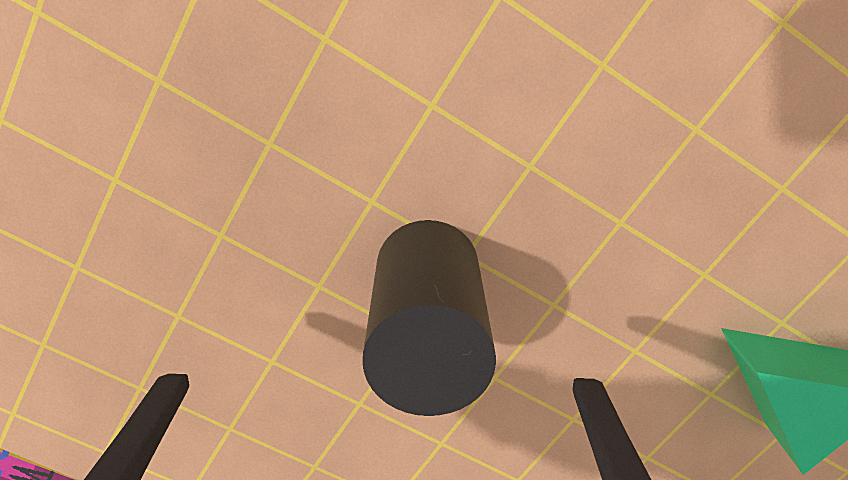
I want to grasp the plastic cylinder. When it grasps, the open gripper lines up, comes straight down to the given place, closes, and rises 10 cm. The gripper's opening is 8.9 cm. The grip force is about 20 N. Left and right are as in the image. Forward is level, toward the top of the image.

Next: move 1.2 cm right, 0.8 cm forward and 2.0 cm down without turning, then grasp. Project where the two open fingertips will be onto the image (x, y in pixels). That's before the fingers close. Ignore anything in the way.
(257, 306) and (604, 310)

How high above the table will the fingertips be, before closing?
2.6 cm

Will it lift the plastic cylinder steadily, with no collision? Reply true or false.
true

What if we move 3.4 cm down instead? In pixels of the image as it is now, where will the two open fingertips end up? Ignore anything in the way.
(230, 305) and (546, 309)

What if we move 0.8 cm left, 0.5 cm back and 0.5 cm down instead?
(163, 384) and (532, 388)

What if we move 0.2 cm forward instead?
(187, 372) and (574, 376)

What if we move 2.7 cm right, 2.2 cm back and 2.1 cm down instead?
(324, 397) and (645, 400)

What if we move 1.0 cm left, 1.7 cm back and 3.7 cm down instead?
(207, 350) and (508, 353)

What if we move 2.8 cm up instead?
(138, 470) and (605, 475)

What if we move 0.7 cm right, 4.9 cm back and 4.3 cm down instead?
(277, 424) and (549, 426)
